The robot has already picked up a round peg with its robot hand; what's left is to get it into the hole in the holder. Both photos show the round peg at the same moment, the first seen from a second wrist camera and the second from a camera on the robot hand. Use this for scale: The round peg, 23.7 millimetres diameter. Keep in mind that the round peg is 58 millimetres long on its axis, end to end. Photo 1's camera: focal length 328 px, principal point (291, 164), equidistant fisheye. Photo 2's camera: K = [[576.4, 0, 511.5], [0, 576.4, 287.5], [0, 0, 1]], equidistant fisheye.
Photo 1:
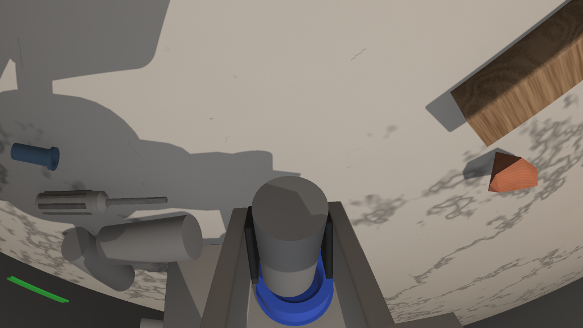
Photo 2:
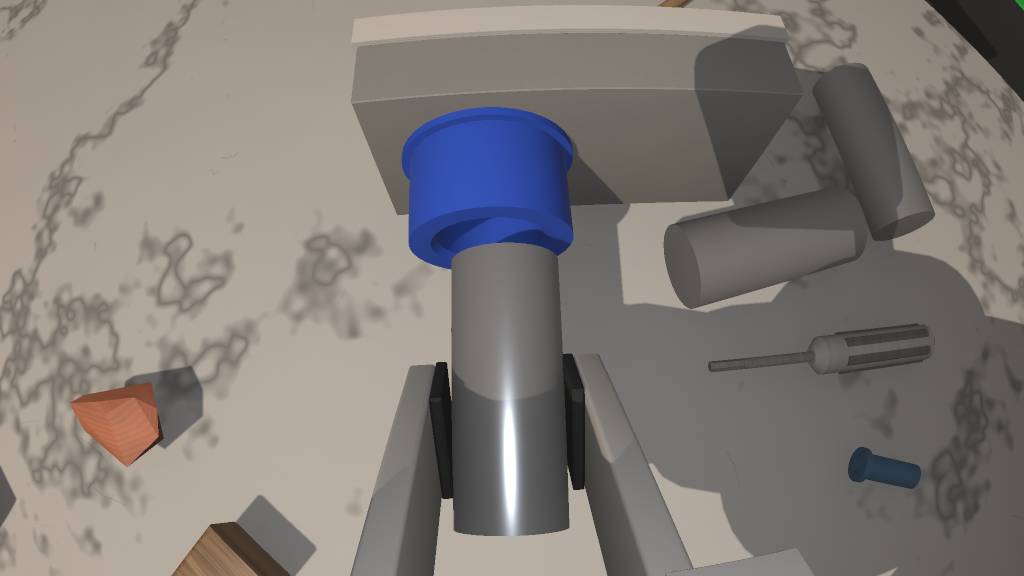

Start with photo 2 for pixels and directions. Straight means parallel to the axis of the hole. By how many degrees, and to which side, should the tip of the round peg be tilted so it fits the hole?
2° to the left
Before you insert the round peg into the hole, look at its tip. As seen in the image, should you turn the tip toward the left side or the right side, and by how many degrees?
The left side, 2 degrees
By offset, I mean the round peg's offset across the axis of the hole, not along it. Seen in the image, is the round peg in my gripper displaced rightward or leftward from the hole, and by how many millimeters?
Rightward, 3 mm
